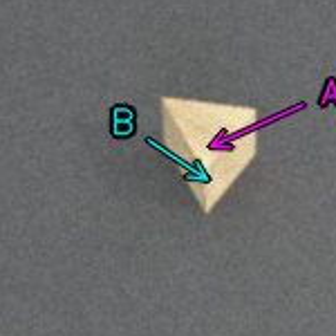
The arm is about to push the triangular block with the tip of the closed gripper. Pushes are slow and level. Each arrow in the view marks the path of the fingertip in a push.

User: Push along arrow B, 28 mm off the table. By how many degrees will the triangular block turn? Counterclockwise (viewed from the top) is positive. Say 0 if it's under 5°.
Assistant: 17
